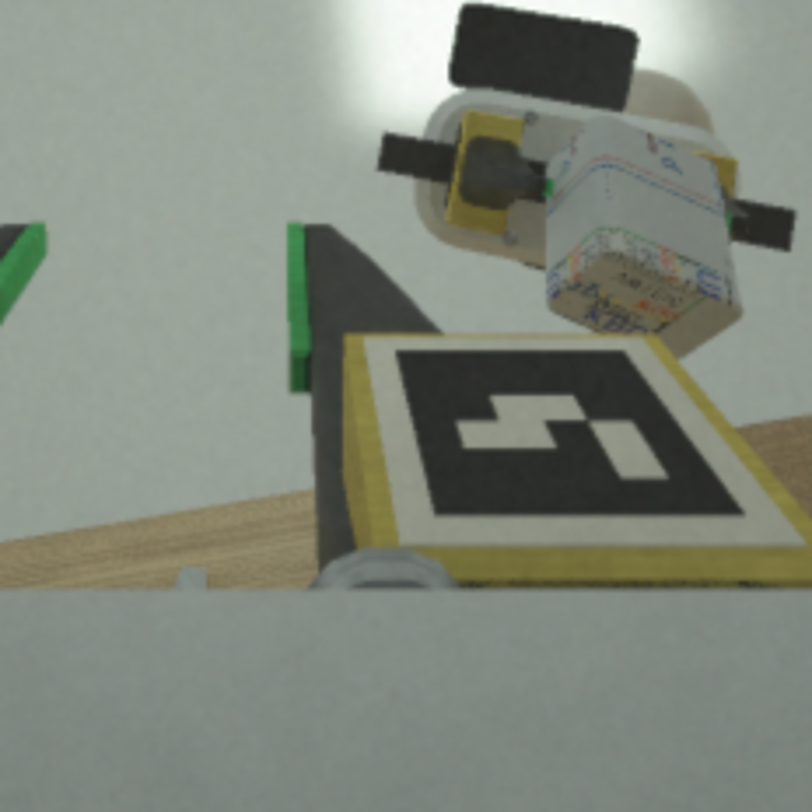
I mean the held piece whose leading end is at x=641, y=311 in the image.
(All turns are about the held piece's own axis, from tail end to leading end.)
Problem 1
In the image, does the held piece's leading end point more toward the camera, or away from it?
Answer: Toward
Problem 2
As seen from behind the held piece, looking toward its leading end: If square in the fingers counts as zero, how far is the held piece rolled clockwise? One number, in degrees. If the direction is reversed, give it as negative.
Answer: -19
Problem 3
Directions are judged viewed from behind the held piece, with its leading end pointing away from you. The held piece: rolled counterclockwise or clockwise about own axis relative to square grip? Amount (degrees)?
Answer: 19 deg counterclockwise
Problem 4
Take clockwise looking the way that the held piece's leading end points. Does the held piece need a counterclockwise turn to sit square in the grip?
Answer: No
